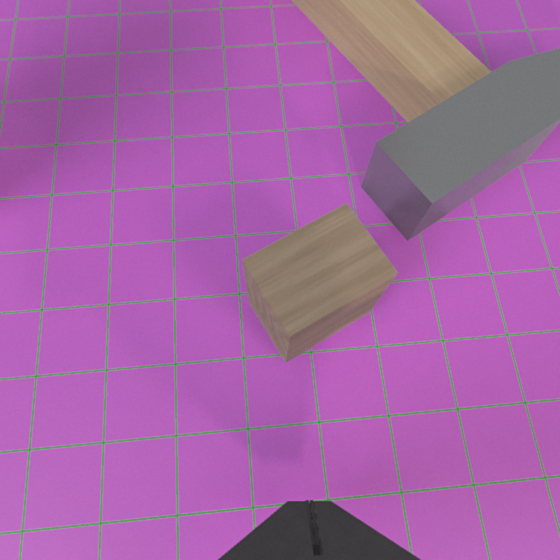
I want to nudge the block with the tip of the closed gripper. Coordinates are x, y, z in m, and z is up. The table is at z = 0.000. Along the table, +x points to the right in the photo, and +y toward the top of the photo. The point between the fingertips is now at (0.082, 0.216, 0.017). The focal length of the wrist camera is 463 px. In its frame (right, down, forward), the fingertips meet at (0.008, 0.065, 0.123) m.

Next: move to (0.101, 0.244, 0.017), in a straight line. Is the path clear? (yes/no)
yes
